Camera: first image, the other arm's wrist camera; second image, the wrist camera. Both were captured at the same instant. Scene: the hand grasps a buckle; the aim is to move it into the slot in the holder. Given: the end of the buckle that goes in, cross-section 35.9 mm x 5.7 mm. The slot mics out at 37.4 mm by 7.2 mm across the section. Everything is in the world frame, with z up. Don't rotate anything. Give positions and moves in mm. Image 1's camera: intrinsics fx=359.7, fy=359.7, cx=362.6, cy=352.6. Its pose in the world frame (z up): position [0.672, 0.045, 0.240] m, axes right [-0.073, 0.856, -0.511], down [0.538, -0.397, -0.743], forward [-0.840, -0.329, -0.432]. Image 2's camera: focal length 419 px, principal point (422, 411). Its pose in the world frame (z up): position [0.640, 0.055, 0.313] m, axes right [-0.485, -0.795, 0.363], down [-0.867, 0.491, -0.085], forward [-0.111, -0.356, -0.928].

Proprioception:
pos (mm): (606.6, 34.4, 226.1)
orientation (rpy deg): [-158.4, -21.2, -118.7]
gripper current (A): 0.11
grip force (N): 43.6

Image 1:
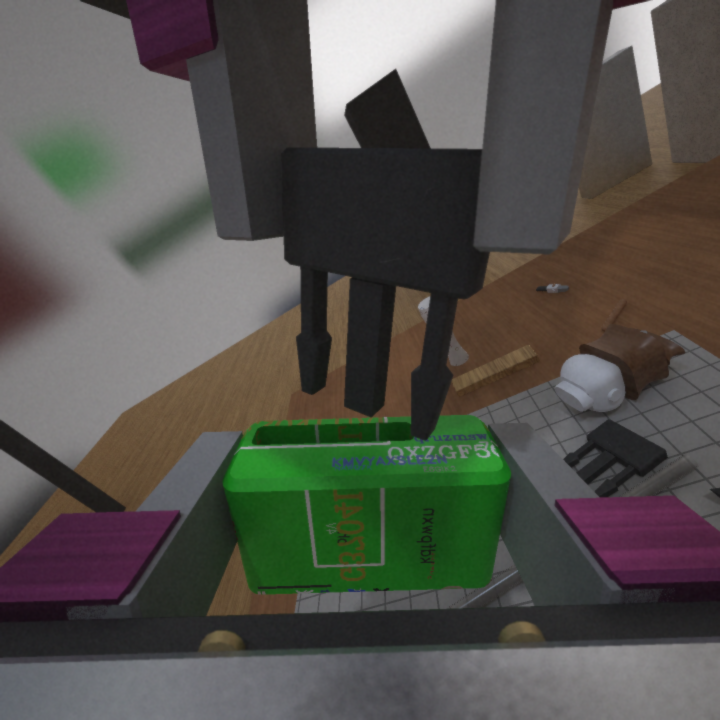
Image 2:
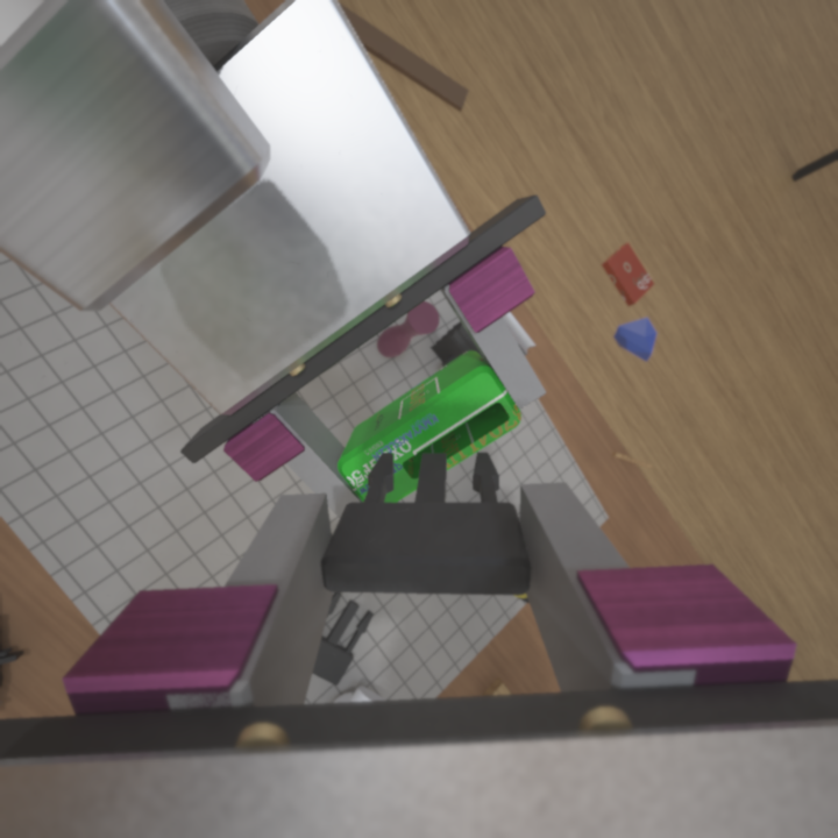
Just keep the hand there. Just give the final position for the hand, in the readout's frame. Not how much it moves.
(606.6, 34.4, 226.1)
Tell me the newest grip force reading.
43.6 N
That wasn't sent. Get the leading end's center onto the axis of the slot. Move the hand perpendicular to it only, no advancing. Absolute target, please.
(606.4, 27.8, 229.7)
